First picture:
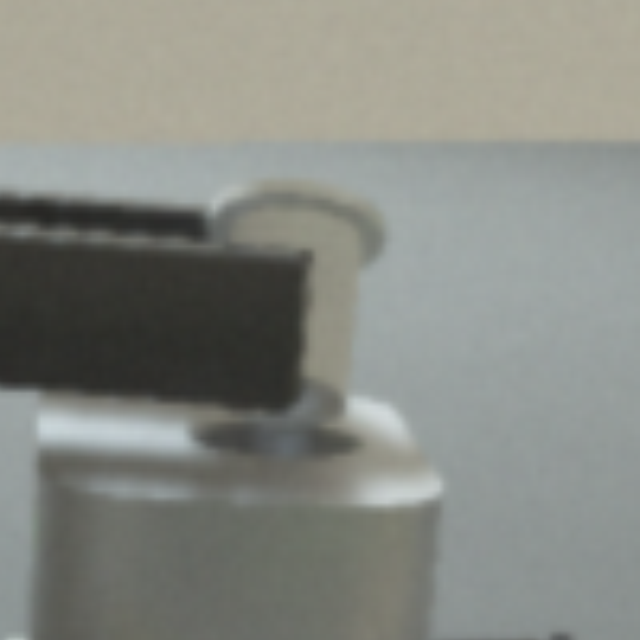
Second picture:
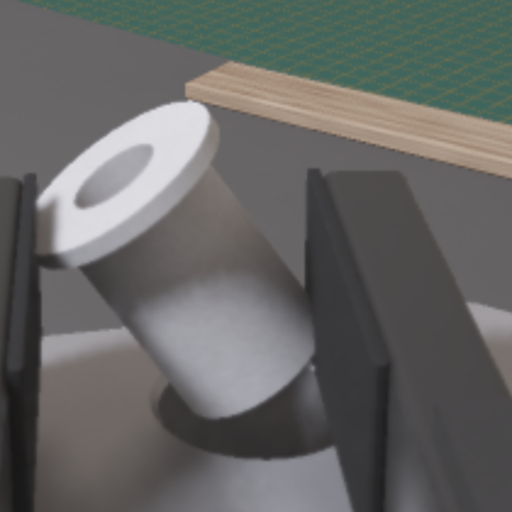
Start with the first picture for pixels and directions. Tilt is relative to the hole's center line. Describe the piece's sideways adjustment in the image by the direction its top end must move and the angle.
Left, 2°
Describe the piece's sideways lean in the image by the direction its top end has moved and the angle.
Right, 2°
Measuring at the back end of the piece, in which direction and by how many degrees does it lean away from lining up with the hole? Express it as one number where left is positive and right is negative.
-2°
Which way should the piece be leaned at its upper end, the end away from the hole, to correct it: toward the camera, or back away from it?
Toward the camera
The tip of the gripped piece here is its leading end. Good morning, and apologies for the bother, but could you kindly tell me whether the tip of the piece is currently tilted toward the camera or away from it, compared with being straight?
Toward
